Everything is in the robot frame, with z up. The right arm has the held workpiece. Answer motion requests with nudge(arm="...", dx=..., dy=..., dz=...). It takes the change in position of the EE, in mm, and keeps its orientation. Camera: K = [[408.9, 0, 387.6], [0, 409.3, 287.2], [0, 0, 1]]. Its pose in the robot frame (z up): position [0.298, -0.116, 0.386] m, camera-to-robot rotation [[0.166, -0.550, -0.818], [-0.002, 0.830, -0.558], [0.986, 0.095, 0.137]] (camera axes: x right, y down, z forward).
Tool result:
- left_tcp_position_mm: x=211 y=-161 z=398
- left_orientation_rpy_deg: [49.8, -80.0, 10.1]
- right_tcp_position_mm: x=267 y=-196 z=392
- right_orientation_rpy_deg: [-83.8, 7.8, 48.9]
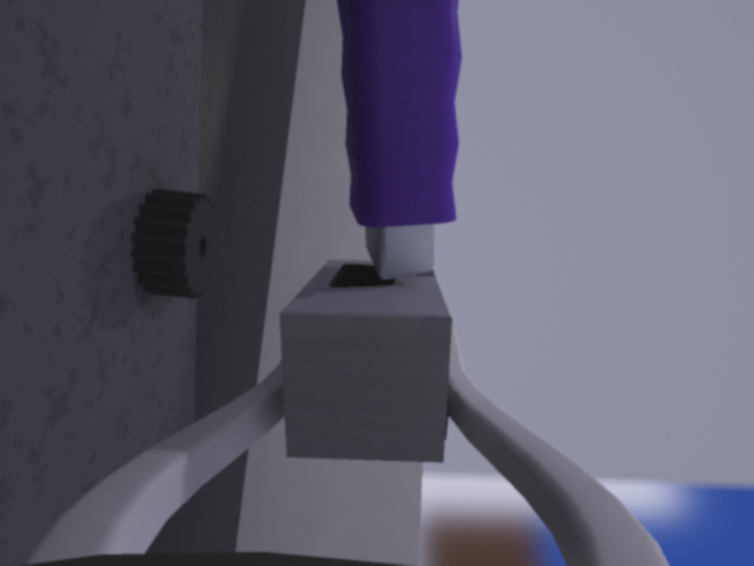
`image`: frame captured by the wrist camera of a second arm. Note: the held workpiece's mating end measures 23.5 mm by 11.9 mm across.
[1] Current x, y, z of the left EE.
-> x=211 y=-161 z=398
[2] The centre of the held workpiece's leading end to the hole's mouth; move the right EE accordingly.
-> nudge(arm="right", dx=-4, dy=2, dz=-7)
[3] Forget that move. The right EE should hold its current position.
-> nudge(arm="right", dx=0, dy=0, dz=0)
